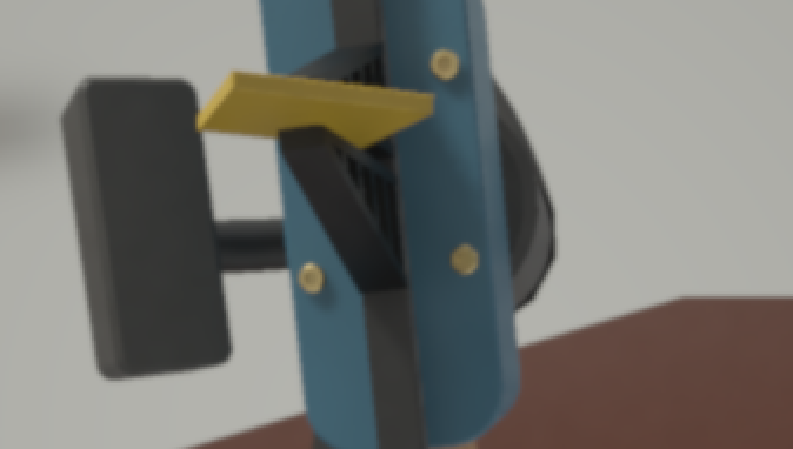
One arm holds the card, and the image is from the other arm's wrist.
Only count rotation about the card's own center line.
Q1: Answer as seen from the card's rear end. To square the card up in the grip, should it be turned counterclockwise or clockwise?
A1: Clockwise
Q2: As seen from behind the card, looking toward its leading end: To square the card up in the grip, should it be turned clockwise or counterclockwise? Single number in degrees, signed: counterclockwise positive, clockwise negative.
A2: -8.1
